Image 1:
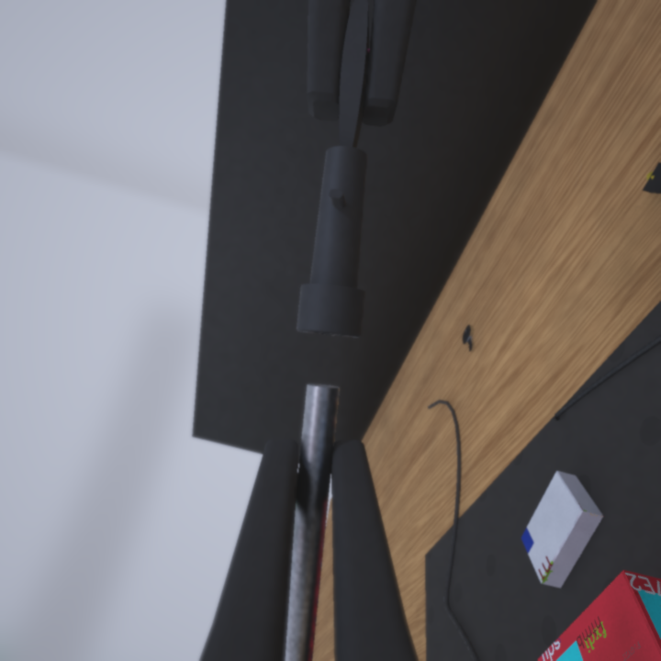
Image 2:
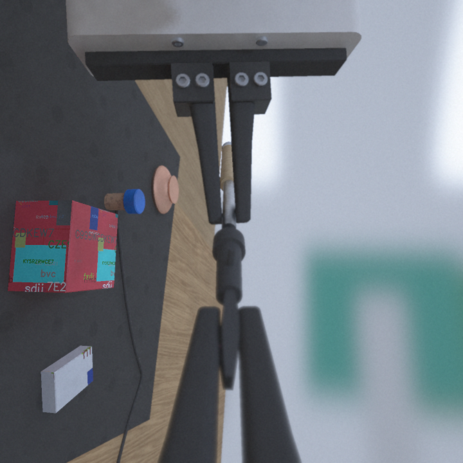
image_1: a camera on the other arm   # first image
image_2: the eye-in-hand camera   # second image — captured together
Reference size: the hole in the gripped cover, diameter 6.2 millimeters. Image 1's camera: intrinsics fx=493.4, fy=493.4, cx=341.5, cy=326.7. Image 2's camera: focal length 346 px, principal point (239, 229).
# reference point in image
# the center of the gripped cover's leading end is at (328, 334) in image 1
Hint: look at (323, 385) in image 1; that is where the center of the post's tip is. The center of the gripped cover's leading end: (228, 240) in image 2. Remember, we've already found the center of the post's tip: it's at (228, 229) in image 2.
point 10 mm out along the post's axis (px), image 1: (329, 330)
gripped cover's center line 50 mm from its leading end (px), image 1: (355, 66)
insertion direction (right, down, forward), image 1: [-0.10, 0.99, -0.04]
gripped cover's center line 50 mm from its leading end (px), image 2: (229, 338)
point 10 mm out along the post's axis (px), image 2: (228, 241)
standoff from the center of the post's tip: 9.4 mm
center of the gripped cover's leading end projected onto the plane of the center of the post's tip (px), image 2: (228, 229)
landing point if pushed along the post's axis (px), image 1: (323, 385)
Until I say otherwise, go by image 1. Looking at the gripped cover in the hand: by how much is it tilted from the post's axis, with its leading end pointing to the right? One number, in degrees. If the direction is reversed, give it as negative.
0.0
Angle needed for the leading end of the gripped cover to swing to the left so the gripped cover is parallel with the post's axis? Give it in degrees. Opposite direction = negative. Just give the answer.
0.0
